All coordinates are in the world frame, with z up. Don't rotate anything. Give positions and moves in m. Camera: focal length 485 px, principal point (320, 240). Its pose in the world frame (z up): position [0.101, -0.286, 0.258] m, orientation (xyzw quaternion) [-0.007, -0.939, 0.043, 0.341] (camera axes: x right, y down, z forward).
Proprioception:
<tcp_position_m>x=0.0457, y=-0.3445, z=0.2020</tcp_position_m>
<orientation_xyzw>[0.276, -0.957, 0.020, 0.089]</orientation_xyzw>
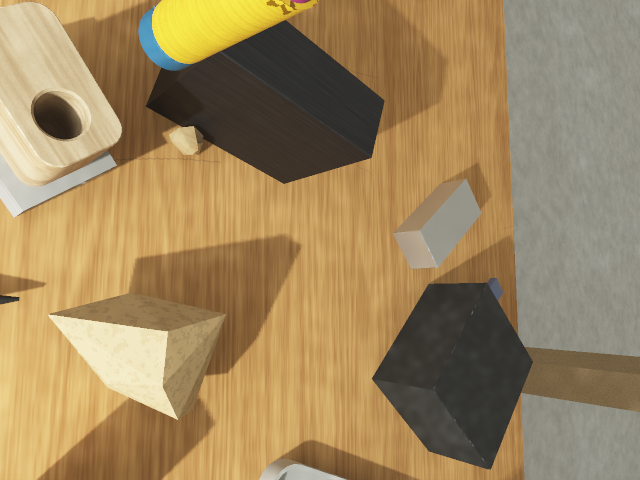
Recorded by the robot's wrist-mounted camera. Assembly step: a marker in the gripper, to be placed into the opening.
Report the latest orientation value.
[0.276, -0.957, 0.020, 0.089]
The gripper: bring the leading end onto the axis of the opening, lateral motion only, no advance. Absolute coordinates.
x=0.0563, y=-0.3425, z=0.2020
